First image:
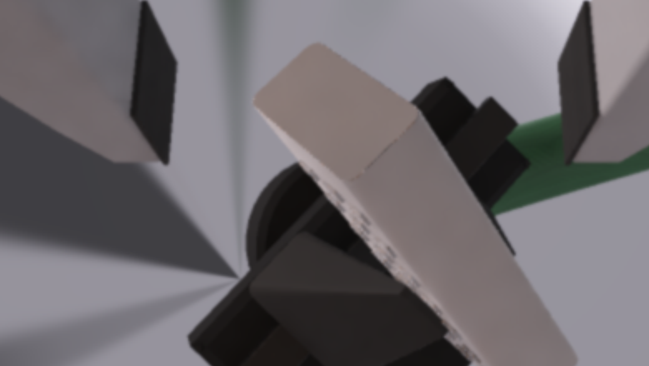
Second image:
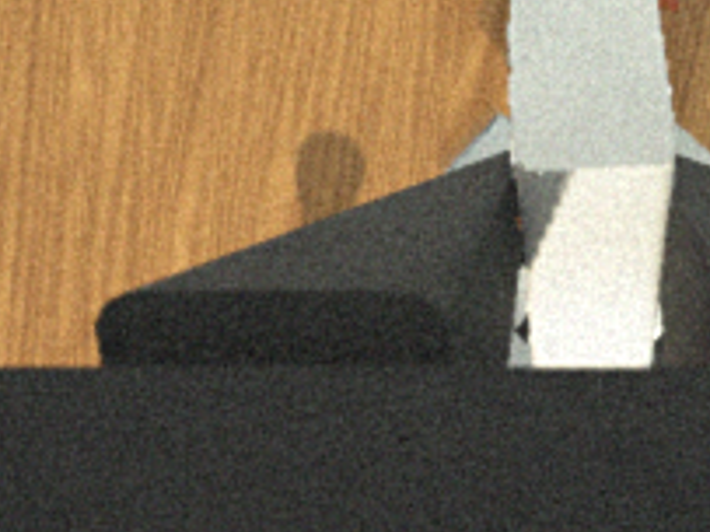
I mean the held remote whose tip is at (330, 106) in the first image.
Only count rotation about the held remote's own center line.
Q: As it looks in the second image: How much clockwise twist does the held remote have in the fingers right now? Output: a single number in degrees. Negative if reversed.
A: -4

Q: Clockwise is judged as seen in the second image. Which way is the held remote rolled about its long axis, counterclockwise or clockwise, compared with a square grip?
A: counterclockwise
